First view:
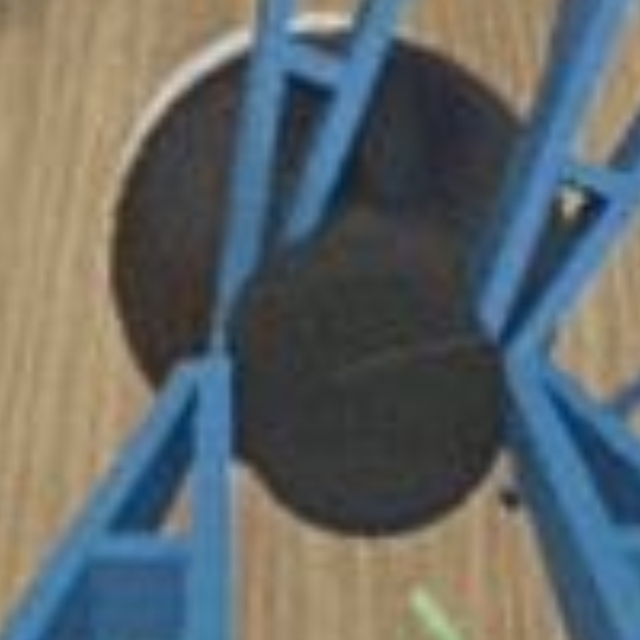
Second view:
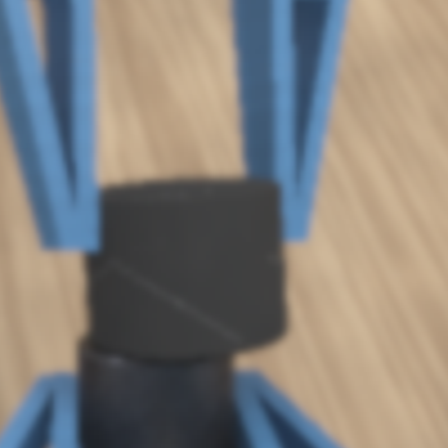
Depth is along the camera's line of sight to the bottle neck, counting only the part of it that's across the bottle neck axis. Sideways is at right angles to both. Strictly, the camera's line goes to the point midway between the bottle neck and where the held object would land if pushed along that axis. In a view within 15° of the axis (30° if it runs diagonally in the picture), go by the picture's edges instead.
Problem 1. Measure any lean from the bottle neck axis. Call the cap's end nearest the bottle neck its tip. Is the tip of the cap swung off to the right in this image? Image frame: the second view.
Yes.

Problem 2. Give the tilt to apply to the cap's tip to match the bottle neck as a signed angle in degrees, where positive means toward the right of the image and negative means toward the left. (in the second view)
-2.7°

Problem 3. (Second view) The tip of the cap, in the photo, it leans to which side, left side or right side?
right

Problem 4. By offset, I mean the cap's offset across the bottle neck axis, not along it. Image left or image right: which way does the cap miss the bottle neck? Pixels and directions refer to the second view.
Image right

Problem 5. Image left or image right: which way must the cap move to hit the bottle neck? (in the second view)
Image left
